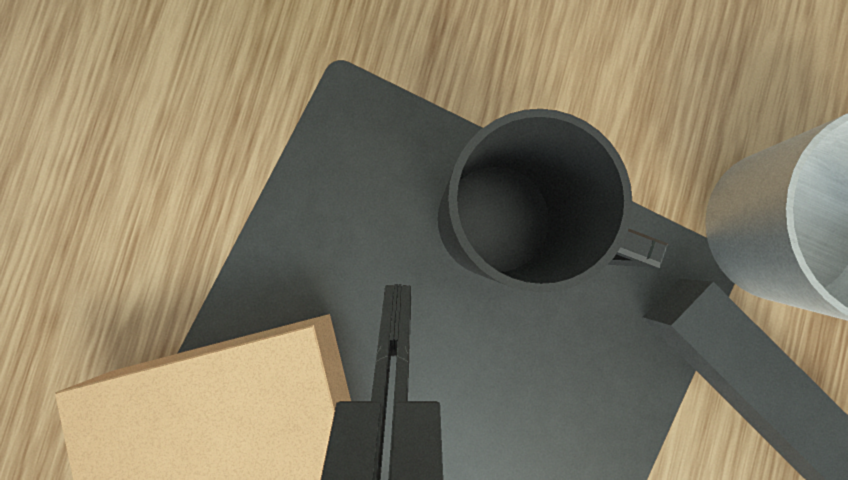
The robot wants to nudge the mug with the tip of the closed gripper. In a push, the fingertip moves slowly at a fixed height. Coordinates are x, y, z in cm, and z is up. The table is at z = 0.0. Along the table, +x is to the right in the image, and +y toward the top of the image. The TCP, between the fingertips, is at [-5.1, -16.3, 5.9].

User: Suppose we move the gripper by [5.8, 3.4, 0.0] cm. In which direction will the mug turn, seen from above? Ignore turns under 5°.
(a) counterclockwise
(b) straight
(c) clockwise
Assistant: b
